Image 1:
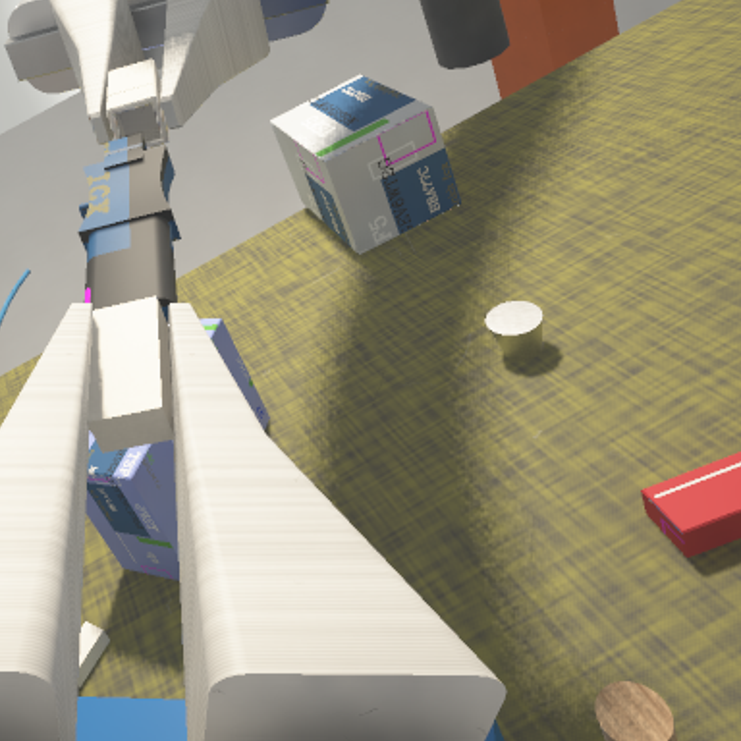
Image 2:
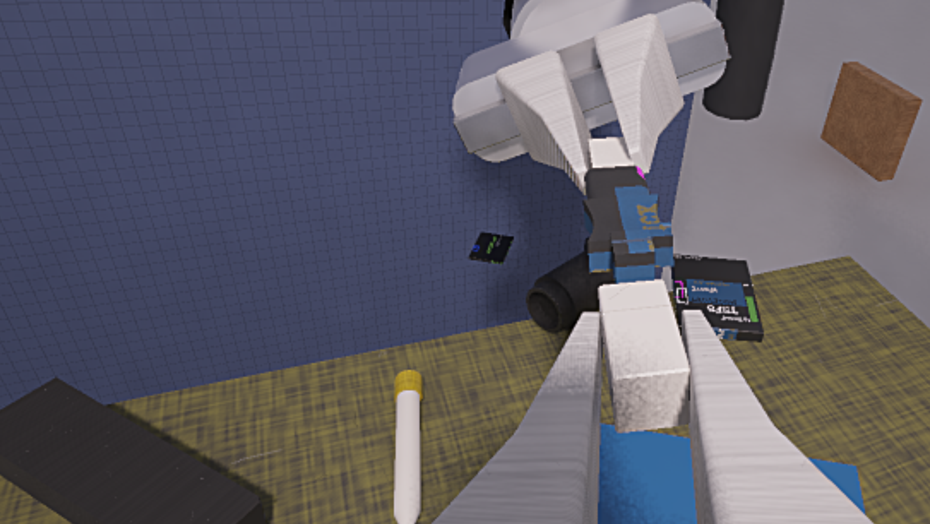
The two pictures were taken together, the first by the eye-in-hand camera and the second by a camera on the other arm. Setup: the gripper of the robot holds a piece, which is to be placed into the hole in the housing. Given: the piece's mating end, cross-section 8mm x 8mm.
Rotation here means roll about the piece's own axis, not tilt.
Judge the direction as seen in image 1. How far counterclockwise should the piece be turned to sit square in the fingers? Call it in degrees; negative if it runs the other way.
-17
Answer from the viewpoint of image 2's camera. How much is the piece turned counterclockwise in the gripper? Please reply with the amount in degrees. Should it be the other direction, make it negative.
-17
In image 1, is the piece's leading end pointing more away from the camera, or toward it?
Away
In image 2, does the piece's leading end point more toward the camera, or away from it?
Toward
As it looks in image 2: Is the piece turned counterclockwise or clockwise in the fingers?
Clockwise
